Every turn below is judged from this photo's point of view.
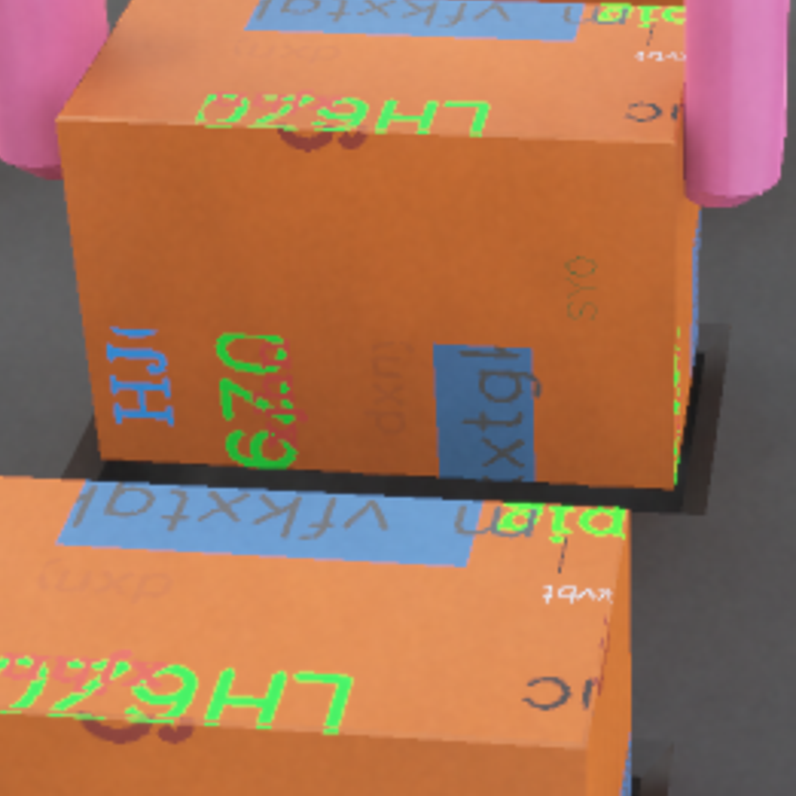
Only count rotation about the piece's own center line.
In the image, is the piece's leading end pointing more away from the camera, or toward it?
away

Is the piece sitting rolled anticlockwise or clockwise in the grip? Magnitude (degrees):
0.0 deg
